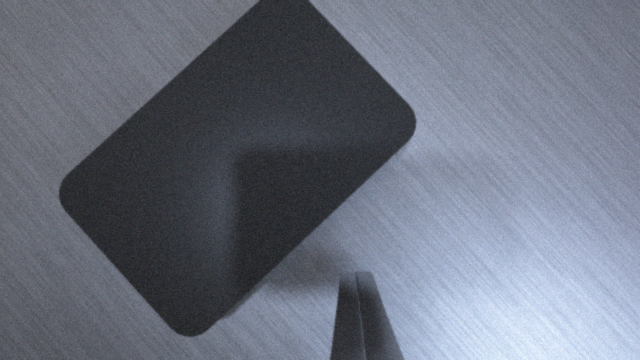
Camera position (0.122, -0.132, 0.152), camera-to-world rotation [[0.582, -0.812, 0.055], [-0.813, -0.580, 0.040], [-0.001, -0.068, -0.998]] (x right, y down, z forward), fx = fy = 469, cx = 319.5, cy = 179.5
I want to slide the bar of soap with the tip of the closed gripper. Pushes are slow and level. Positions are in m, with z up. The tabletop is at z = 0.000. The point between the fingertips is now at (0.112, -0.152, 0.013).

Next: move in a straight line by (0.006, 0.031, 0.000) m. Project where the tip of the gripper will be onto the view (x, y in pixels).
(281, 199)

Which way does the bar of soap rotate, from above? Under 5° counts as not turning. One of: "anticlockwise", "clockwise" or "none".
none
